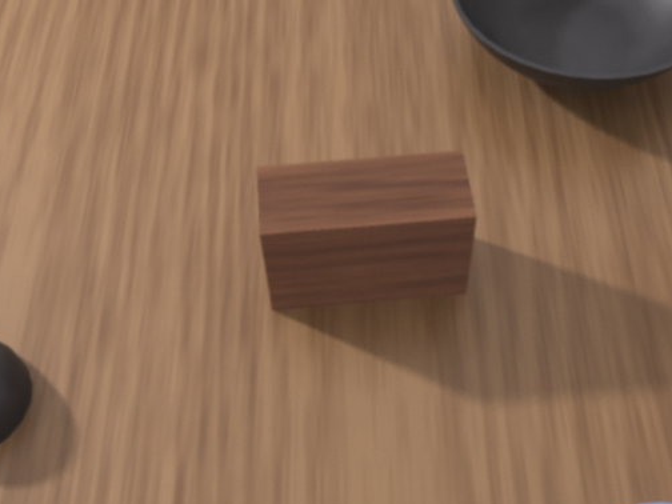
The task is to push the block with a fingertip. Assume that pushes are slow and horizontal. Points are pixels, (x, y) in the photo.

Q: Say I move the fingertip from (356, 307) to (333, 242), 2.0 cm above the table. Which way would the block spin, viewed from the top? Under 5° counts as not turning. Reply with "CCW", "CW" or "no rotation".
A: CW
